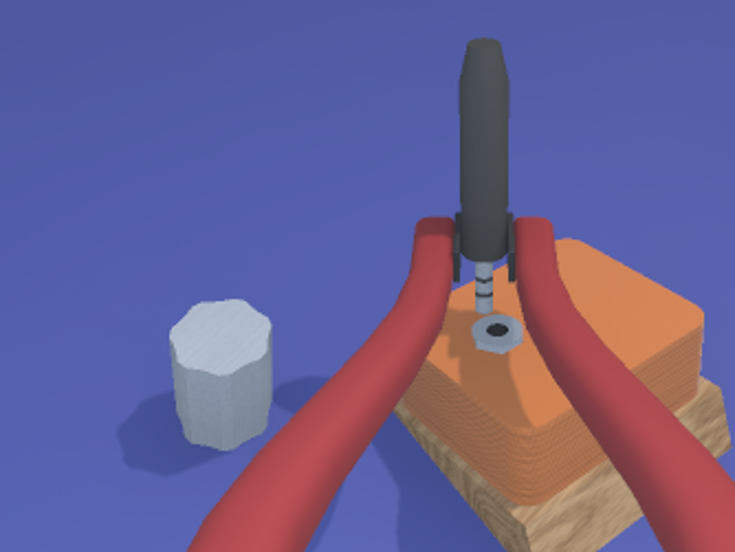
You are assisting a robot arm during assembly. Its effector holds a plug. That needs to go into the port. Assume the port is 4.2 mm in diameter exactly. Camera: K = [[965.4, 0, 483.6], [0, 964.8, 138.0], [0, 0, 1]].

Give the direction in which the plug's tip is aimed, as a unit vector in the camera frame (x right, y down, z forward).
[0.00, 0.90, 0.44]
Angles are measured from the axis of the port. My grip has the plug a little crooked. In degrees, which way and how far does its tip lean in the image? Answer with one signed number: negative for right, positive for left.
2.0°
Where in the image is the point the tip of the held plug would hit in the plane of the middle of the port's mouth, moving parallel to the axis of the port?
[484, 311]
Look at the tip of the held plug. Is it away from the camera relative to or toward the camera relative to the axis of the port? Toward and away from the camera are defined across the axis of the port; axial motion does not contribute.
Away
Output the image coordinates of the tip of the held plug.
[484, 310]
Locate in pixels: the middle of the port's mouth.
[497, 330]
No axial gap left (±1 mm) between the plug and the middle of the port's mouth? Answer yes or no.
Yes
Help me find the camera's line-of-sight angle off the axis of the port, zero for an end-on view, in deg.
52.8
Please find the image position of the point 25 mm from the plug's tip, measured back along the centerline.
[484, 199]
